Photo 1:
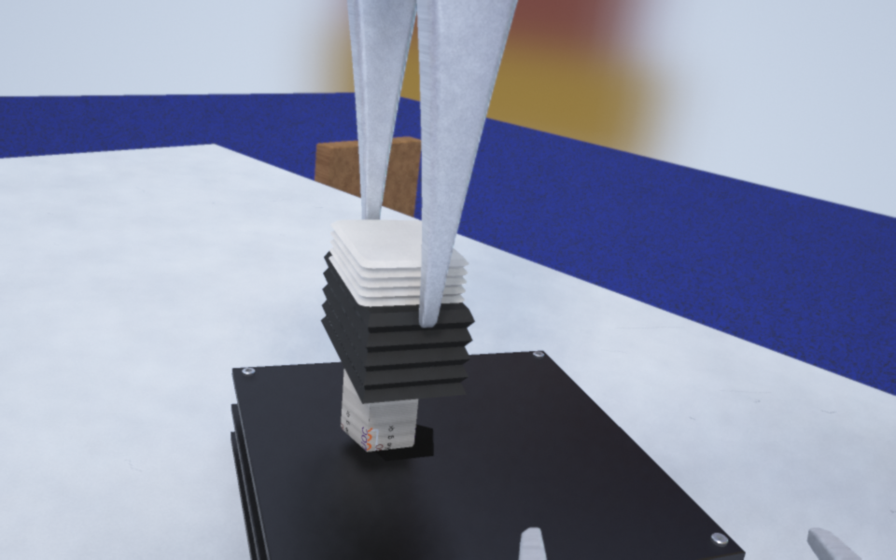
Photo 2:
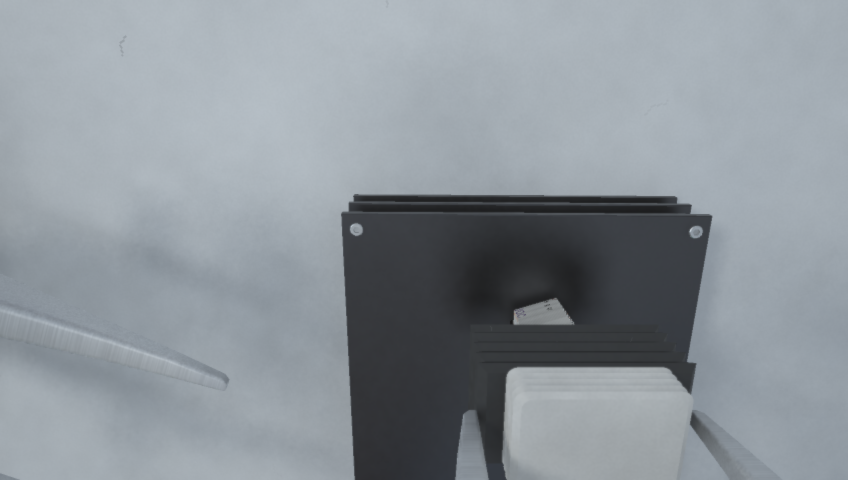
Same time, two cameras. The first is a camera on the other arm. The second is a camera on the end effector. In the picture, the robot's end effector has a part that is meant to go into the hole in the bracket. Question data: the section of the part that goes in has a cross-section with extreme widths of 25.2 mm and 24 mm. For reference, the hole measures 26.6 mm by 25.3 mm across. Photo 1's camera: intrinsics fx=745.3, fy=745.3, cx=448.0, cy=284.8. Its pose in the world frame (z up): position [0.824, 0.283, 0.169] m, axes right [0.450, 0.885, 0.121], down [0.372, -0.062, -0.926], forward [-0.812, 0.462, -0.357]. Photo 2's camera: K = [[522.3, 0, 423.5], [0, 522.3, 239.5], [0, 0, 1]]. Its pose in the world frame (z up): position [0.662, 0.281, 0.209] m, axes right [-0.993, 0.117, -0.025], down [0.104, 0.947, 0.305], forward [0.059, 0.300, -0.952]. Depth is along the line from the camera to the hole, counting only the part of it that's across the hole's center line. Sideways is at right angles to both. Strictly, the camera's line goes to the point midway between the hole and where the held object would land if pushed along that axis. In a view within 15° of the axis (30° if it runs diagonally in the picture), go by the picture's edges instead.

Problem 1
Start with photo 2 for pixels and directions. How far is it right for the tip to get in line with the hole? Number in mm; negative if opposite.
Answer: -2.5
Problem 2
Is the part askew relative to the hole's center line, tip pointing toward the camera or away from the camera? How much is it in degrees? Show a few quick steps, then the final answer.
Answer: If it were straight, the part would be seen about 29° from end-on
It's seen about 29° from end-on
Its rear end leans 29 - 29 = 0°
Answer: 0°
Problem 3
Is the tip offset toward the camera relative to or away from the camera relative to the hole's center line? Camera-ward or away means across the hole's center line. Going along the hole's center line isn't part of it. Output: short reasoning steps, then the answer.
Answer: Photo 2: tip at (541, 328), hole at (539, 340)
Photo 1: tip at (381, 432), hole at (400, 439)
Let g be the gap along the axis, d the offset away from photo 2's camera, and s the offset to the right in photo 2
s ≈ 2.5 mm
In photo 2 it looks -3.8 mm out along the axis: 0.51 g + 0.86 d - 0.01 s = -3.8
In photo 1 it looks 1.6 mm out along the axis: 0.84 g + 0.37 d + 0.4 s = 1.6
Solving: g = 3.6 mm, d = -6.5 mm
Answer: toward
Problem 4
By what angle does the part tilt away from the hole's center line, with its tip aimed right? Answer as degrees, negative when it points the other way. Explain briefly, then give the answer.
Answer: Tip at (541, 328)
50 mm back along its center line: (580, 410)
If it were straight, that would be at (576, 412)
The difference has a component of 5.2 px right
At about 3.67 px/mm, that's 5.2 / 3.67 = 1.4 mm
Its rear end leans asin(1.4 / 50) = 2° that way, so its tip points left
Answer: -2
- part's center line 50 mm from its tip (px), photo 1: (392, 289)
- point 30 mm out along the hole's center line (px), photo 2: (556, 385)
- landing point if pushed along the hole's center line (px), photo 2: (539, 323)
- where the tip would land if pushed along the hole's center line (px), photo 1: (380, 441)
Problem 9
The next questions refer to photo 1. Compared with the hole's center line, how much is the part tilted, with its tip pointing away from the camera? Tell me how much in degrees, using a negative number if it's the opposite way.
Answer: -1
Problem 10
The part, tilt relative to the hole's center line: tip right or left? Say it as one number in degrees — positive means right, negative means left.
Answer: 1
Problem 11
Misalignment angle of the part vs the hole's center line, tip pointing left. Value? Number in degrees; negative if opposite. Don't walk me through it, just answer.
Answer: -1
